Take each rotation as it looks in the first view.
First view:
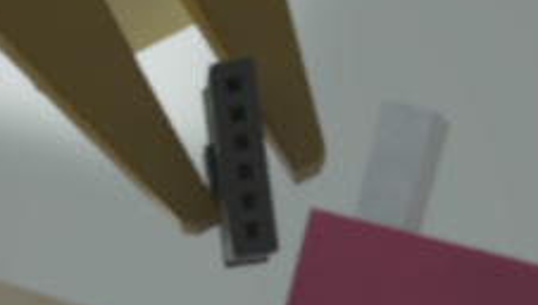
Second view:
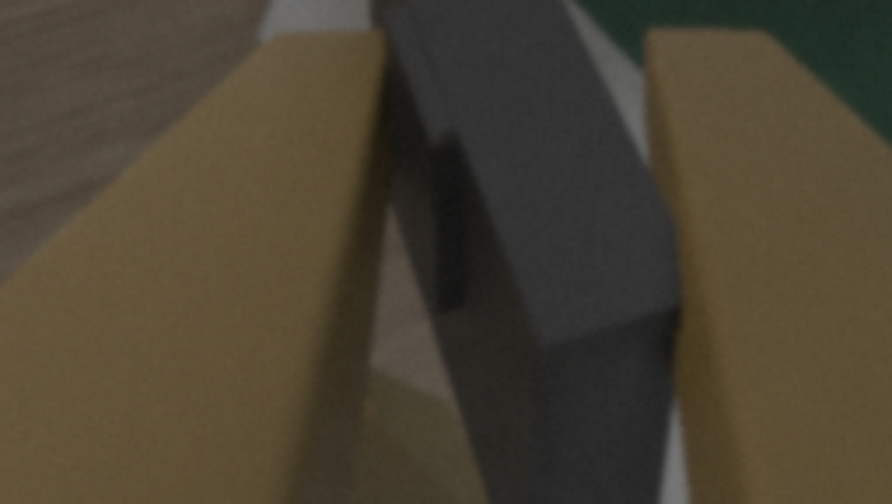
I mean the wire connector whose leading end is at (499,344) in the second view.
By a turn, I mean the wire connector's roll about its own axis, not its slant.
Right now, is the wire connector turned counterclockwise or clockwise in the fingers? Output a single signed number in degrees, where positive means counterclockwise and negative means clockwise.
-19
